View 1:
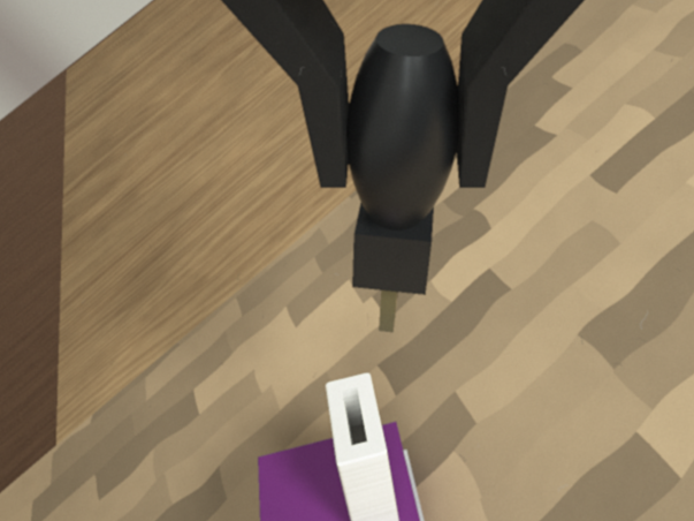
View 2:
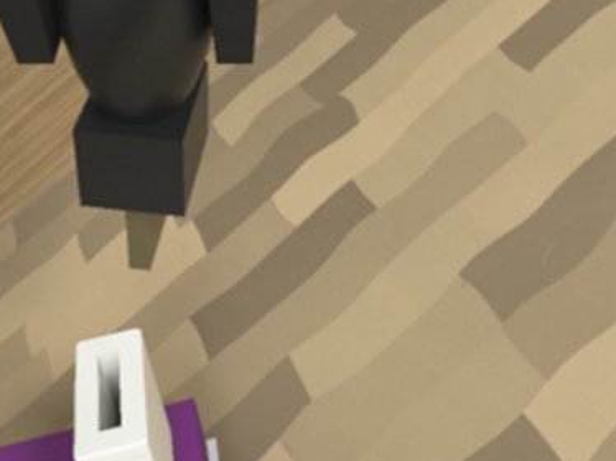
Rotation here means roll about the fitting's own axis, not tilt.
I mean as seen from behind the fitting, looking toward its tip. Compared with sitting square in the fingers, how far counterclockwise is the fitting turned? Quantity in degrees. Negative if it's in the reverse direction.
-4
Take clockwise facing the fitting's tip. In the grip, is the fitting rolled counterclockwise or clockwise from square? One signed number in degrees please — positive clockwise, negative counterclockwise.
-4
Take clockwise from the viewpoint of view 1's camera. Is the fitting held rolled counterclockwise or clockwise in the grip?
Clockwise
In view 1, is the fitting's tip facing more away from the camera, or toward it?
Away
